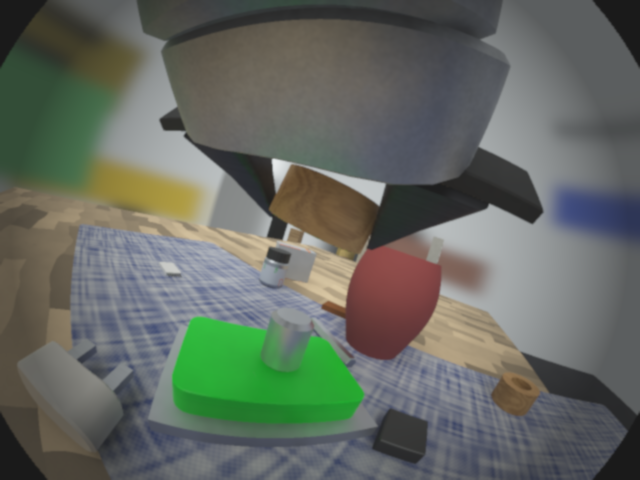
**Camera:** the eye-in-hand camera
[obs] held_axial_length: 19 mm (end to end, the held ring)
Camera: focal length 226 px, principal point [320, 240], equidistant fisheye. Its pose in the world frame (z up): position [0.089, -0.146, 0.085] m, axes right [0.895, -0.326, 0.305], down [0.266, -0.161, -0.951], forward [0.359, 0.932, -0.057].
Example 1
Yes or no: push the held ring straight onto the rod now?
No. Swing the held ring's top 8° left and 4° farther from the camera, pivoting on its lower end. Move the held ring 2.4 mm right and 3.4 mm closer to the camera. Then push it straight on.
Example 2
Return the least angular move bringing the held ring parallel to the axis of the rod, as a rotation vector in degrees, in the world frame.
[-7, -7, 0]
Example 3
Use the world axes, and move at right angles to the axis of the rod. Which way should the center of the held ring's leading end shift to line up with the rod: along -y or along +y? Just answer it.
-y
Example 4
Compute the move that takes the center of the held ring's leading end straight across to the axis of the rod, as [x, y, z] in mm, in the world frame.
[1.1, -4.0, 0.0]
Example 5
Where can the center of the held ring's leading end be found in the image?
[315, 230]
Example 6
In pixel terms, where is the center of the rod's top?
[294, 315]
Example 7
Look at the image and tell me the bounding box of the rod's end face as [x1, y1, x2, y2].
[277, 307, 311, 324]
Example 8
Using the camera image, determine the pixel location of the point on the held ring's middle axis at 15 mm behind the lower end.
[331, 197]
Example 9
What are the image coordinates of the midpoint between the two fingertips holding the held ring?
[319, 228]
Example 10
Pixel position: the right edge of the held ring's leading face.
[359, 252]
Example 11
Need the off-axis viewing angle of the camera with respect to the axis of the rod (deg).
66°
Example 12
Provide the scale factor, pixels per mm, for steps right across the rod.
2.4
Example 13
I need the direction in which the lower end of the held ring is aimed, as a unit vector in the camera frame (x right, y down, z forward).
[-0.44, 0.89, 0.13]
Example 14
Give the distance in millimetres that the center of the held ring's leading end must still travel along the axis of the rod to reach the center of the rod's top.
36.2 mm
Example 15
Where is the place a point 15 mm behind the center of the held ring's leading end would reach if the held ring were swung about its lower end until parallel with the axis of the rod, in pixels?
[326, 195]
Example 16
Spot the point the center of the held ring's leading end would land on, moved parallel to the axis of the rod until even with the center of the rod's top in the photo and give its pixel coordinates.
[289, 311]
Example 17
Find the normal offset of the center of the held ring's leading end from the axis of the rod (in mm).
4.1 mm
